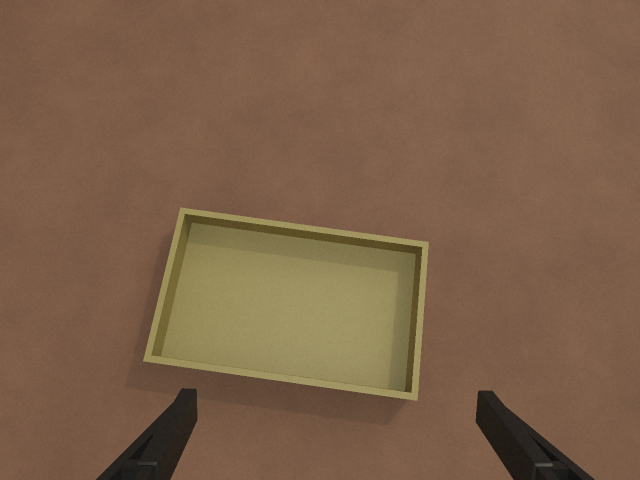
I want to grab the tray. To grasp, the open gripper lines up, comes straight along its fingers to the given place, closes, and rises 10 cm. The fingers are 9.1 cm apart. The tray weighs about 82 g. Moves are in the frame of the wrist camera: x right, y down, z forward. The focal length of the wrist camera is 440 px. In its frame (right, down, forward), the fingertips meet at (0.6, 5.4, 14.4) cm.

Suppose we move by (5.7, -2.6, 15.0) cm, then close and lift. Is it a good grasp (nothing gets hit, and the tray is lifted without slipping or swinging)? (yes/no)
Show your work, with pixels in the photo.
Open fingertips: (346, 281) and (481, 283)
Their height above the table: 1.6 cm
Way in: clear.
The fingers overlap it by 0.8 cm from their tips.
Width at the pads: 0.5 cm
Once gripped, the pads press on it head-on.
Weight: about 82 g
Center of mass: (293, 302)
The pads can hold that.
Answer: yes
